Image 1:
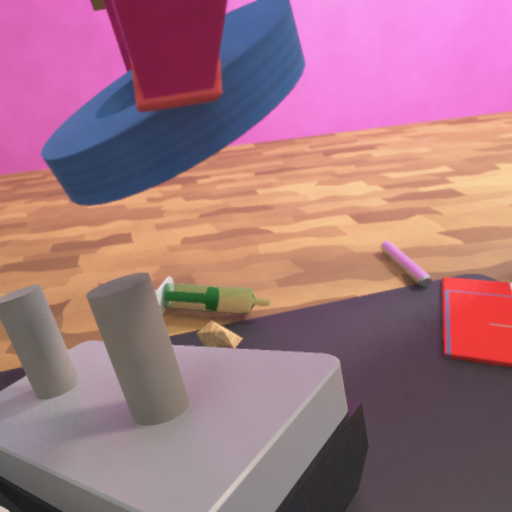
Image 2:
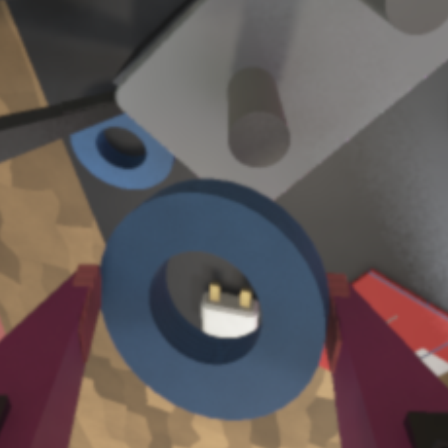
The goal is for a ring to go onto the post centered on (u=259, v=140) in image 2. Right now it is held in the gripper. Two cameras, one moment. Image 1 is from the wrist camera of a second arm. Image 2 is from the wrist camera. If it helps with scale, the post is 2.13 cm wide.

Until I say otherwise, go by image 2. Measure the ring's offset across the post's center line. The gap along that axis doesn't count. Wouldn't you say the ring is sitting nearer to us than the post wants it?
No
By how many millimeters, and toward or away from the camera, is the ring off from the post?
27.7 mm away from the camera.
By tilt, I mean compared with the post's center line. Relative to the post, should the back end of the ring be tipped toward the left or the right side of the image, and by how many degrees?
Toward the right side, 16 degrees
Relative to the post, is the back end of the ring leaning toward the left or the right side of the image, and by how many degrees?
Toward the left side, 16 degrees
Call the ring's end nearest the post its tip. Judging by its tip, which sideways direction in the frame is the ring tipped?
Right
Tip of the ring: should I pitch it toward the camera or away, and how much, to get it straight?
Toward, 13°
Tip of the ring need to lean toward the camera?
Yes
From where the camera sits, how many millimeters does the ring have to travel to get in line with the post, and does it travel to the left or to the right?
15.3 mm, to the right
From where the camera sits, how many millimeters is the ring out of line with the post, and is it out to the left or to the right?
15.3 mm, to the left
